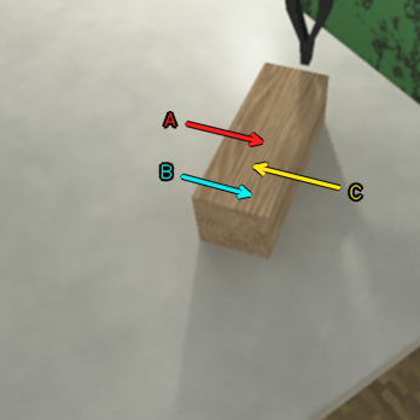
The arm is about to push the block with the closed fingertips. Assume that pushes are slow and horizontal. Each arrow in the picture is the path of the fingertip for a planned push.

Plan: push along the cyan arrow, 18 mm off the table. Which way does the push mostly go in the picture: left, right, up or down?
right

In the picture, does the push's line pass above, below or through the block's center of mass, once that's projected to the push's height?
Below it

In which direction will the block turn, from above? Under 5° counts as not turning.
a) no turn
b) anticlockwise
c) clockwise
b
